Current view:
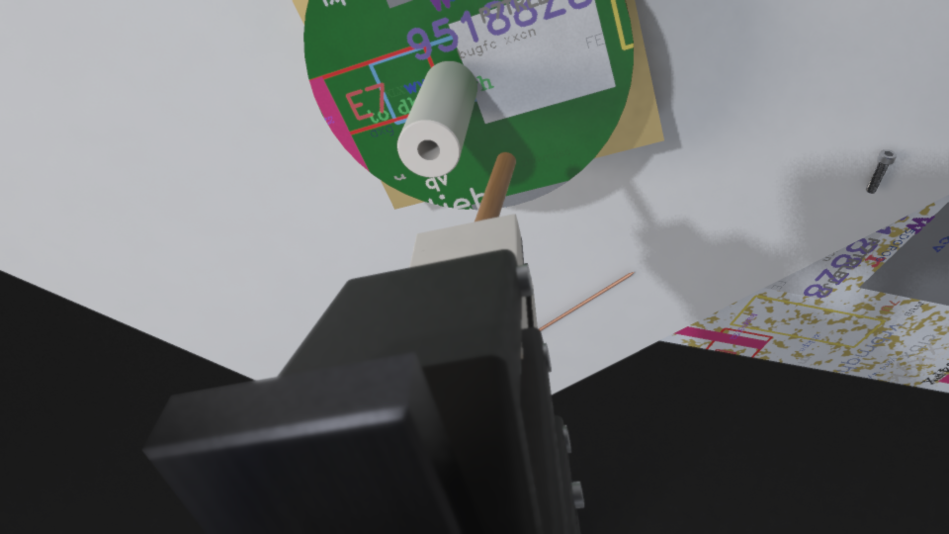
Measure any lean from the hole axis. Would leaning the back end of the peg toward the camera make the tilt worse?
No

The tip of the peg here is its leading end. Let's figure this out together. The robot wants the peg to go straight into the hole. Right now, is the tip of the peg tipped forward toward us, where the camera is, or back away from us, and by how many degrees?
Forward toward us, 3 degrees.

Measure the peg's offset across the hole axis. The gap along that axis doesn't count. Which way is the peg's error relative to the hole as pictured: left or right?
Right

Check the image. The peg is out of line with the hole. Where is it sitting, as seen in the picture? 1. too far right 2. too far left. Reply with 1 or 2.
1

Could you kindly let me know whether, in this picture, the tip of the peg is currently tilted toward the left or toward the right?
The tip is tilted toward the right.

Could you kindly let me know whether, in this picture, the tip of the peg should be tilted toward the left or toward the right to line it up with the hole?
The tip should be tilted toward the left.

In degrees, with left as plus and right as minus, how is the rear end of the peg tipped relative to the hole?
+5°
